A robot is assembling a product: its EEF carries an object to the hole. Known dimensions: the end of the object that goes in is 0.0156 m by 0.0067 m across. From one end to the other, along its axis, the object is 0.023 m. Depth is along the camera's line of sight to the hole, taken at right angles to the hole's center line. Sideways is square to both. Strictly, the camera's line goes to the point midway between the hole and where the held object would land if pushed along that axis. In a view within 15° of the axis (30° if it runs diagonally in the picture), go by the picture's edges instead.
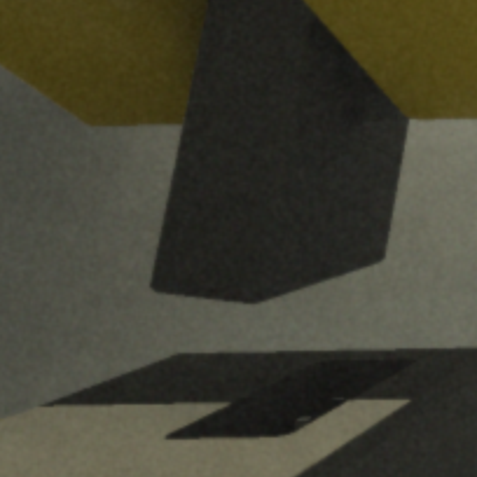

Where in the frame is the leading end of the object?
[279, 275]
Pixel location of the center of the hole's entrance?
[304, 394]
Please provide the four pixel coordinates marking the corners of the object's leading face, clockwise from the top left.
[142, 292], [297, 251], [387, 261], [255, 306]
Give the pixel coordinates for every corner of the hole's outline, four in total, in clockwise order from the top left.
[155, 439], [319, 360], [420, 358], [286, 437]
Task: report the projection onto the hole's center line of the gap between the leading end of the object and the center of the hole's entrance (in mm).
6.9
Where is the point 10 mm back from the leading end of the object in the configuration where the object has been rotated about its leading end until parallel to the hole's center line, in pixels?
[287, 121]
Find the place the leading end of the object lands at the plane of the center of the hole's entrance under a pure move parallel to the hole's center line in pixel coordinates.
[273, 385]
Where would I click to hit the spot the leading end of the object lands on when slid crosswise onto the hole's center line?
[310, 280]
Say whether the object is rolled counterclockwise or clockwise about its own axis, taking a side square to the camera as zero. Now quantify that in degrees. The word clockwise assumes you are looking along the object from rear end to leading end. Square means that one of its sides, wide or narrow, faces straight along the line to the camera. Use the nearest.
29 degrees clockwise
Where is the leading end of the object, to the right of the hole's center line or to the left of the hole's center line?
left
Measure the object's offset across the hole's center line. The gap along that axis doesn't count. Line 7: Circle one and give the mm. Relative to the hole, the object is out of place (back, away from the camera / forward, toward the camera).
Back, away from the camera, 3.3 mm
